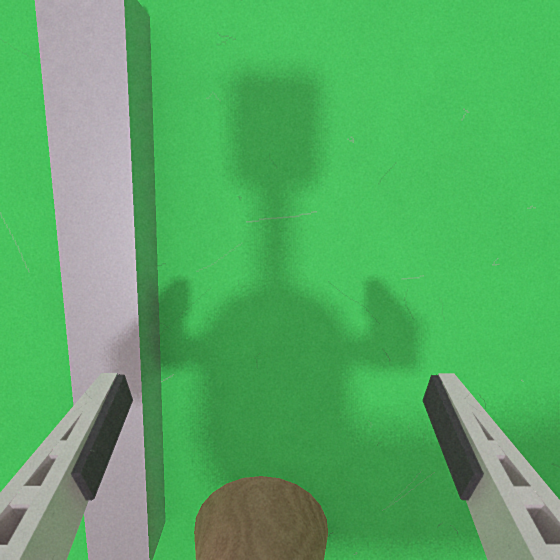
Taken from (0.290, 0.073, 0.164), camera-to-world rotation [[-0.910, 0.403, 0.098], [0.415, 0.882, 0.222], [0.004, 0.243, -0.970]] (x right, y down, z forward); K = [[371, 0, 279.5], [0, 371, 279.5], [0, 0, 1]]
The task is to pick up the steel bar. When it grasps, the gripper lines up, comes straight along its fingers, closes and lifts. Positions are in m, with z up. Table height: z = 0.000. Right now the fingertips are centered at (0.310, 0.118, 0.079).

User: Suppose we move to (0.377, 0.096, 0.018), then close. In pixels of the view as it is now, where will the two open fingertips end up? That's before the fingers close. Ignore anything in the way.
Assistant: (20, 328) and (200, 328)

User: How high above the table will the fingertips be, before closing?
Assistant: 0.018 m

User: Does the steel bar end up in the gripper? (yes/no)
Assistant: yes

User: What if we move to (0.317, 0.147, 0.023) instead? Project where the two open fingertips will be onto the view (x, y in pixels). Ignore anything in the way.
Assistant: (202, 381) and (381, 381)

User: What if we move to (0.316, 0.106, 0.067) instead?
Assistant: (107, 338) and (375, 338)
